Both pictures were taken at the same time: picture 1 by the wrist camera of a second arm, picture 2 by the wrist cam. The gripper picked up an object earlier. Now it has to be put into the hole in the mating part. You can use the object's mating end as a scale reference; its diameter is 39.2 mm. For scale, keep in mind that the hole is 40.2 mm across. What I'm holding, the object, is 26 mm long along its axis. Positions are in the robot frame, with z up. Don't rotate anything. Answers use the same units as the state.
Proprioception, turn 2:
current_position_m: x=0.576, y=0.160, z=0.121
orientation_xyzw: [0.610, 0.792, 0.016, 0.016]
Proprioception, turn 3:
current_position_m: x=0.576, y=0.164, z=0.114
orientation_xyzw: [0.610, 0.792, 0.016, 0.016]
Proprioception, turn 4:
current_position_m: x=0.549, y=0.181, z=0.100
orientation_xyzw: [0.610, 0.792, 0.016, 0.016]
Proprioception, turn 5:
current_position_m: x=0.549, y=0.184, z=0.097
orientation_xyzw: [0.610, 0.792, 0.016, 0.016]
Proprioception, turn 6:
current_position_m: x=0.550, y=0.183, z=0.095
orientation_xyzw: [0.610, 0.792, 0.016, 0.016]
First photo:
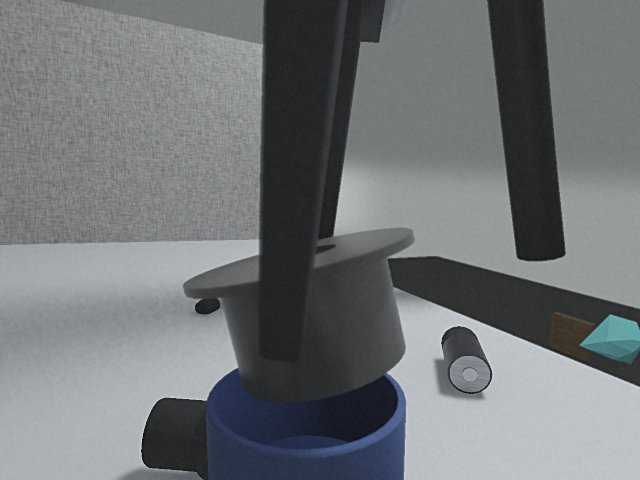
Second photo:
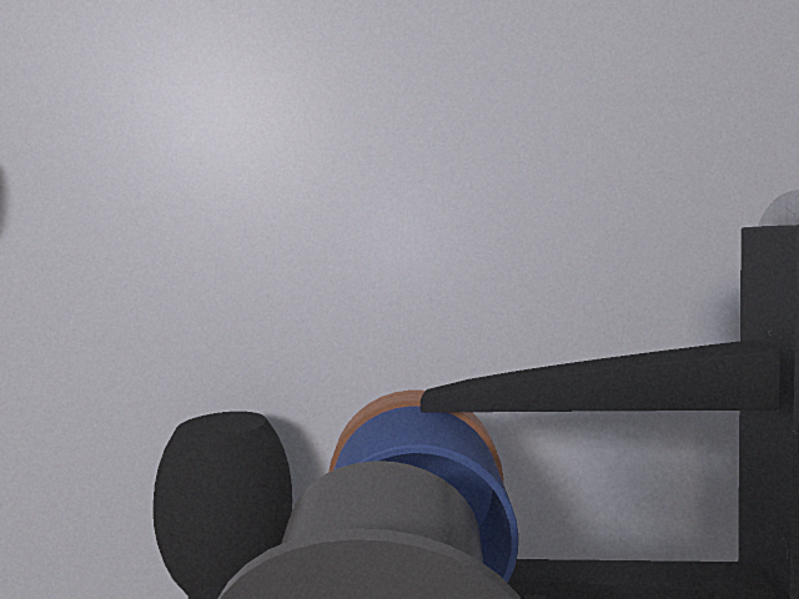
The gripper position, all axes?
x=0.550, y=0.183, z=0.095
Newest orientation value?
[0.610, 0.792, 0.016, 0.016]
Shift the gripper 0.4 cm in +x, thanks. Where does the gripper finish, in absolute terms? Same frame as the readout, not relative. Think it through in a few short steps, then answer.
Now at x=0.550, y=0.183, z=0.095
Move by x=0.004, y=0.000, z=0.000
x: 0.550 + 0.004 = 0.554
y: 0.183 + 0.000 = 0.183
z: 0.095 + 0.000 = 0.095
Answer: x=0.554, y=0.183, z=0.095
